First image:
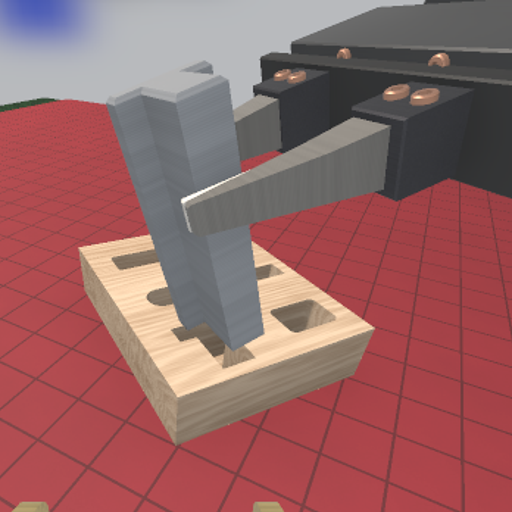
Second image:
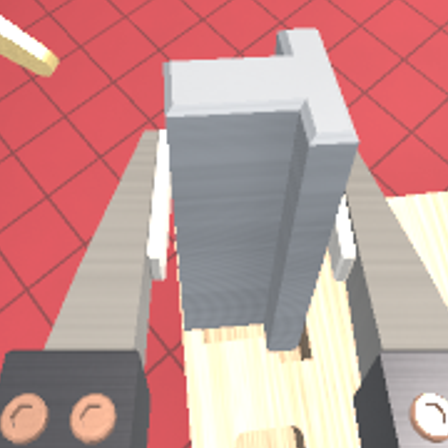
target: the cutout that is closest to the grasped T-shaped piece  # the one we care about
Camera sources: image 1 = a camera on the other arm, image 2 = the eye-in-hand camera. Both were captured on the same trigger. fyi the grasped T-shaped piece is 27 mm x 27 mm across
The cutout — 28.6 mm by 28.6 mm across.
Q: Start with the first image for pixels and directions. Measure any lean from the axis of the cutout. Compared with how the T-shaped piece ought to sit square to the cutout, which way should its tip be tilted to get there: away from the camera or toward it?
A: Toward it
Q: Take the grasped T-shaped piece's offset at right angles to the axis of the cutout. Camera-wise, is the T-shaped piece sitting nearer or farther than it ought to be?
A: nearer
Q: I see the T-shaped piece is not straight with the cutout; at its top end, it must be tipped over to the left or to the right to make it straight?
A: It must be tipped to the right.
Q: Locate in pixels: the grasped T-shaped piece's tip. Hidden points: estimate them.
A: (228, 324)
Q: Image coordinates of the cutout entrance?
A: (219, 340)
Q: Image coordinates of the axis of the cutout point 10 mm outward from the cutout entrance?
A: (222, 319)
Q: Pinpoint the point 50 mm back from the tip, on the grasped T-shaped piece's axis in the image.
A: (198, 191)
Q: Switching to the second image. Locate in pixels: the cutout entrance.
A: (251, 310)
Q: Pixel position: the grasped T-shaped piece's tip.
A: (235, 304)
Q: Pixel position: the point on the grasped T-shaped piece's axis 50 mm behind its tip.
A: (244, 184)
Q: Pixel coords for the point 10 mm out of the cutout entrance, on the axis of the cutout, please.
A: (253, 304)
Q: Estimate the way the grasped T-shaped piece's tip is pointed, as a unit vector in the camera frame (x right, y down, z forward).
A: [-0.02, 0.67, 0.74]
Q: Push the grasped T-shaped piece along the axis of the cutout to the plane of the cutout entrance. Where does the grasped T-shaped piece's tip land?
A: (235, 311)
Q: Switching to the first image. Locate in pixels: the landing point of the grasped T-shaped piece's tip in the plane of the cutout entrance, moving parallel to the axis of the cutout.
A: (225, 347)
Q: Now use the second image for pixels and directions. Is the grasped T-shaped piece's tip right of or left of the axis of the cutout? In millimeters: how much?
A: left, 4.7 mm
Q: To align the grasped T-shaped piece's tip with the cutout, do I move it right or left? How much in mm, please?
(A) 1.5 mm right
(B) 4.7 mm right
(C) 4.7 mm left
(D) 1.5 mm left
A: B
